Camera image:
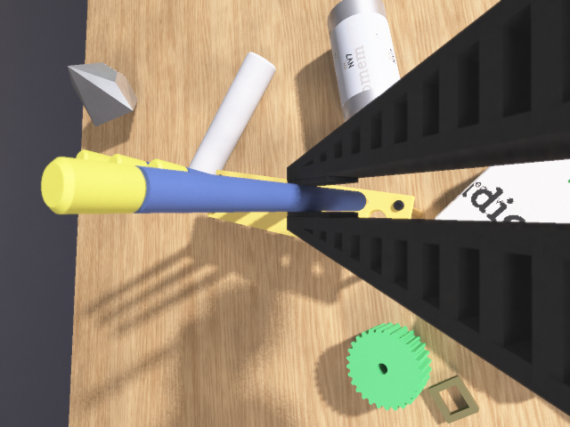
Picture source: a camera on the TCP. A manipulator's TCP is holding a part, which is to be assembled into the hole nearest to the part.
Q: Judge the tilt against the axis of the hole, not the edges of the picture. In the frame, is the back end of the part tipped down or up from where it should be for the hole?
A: down
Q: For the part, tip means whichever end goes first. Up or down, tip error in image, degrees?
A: Up 6.3°
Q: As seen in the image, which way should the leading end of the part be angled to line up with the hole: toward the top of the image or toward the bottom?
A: bottom
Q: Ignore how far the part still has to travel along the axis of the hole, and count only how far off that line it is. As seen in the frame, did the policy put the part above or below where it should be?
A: Above
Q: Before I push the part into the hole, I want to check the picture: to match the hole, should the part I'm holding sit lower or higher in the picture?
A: lower
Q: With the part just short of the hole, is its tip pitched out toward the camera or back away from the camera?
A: Back away from the camera
